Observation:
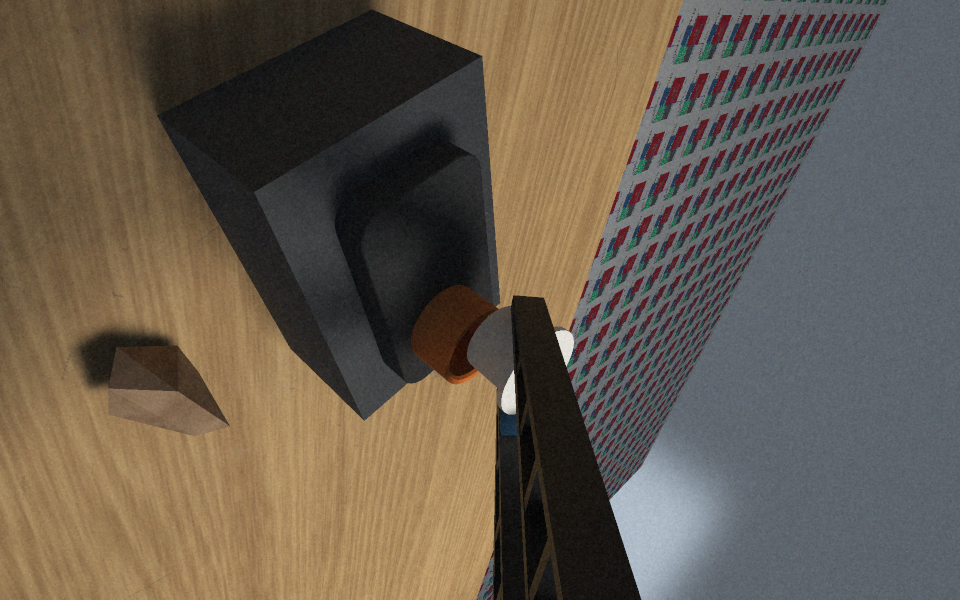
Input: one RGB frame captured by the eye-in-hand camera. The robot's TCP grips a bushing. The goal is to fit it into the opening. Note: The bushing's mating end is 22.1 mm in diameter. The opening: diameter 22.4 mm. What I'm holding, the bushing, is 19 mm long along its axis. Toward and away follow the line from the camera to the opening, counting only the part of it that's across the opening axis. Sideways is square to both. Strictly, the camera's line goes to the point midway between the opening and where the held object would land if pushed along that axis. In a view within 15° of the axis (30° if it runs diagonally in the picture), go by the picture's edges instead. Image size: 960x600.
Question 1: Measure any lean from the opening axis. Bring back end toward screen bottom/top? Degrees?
Toward screen top, 3°

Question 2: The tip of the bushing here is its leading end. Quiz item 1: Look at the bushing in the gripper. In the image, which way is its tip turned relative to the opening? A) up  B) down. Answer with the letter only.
A

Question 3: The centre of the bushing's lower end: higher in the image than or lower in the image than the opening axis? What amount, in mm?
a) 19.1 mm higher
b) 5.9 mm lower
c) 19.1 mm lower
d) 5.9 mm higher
d

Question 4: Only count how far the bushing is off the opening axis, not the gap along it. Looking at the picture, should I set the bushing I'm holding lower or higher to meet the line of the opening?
lower

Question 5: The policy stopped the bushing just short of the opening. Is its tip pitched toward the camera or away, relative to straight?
Its tip is pitched away from the camera.

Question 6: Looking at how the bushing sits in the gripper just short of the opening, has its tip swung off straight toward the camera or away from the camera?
Its tip has swung 3° away from the camera.
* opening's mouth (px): (477, 347)
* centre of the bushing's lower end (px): (494, 336)
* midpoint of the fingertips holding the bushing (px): (518, 344)
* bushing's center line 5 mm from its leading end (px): (505, 345)
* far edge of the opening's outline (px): (489, 356)
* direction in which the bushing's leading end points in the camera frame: [-0.67, -0.52, 0.53]
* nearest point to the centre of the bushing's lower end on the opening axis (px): (484, 353)
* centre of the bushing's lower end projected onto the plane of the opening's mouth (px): (486, 330)
